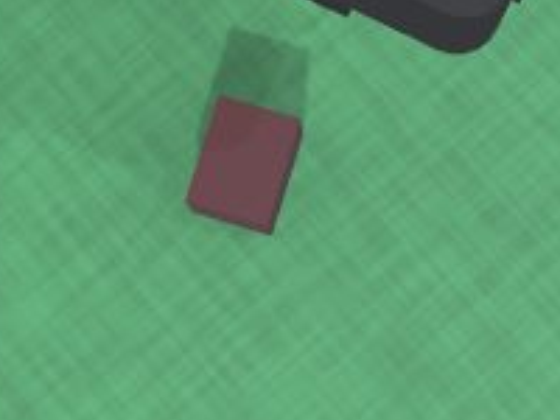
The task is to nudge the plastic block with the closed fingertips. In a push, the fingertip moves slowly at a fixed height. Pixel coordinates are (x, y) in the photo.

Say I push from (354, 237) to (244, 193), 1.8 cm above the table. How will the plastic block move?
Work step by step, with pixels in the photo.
In the photo, it goes mostly left.
The center of mass is at (245, 166).
The push's line passes below the center of mass.
Pushing left, below the center of mass, turns it clockwise.
Answer: It slides, and turns clockwise by about 40° (seen from above).
